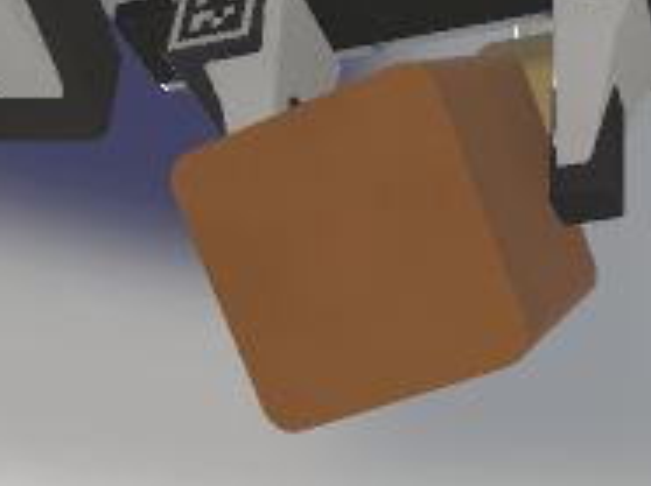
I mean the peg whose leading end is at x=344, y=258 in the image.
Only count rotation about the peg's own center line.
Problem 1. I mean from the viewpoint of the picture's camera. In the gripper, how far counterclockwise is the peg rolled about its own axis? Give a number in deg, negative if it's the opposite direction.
12
